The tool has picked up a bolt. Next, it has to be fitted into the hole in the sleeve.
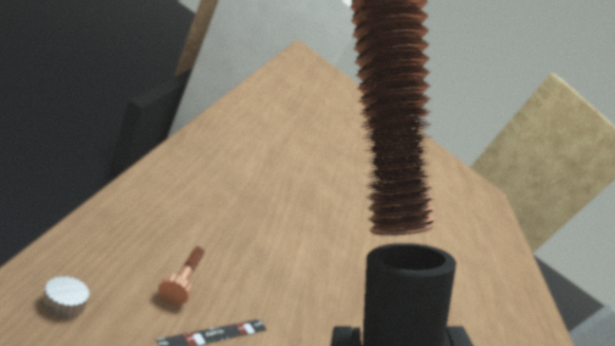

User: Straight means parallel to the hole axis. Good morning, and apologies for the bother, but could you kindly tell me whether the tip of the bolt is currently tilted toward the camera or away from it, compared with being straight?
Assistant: Toward
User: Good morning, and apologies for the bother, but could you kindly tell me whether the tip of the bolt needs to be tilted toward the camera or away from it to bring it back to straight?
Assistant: Away
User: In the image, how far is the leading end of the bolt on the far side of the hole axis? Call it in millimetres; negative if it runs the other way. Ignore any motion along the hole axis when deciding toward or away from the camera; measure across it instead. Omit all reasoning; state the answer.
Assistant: +0.4
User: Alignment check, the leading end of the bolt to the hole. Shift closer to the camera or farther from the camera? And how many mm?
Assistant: 0.4 mm closer
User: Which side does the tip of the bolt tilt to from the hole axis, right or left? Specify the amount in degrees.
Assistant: 8.4 degrees right
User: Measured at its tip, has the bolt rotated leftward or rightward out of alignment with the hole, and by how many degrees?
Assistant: Rightward, 8.4°
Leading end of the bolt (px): (401, 230)
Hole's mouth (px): (411, 257)
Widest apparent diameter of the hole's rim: 69 px
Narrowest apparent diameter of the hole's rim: 24 px
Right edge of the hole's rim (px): (445, 259)
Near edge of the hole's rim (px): (410, 269)
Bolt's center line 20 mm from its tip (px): (394, 108)
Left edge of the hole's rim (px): (377, 254)
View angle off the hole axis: 69.4 degrees
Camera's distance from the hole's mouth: 8.4 cm
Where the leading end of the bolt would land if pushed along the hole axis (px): (399, 255)
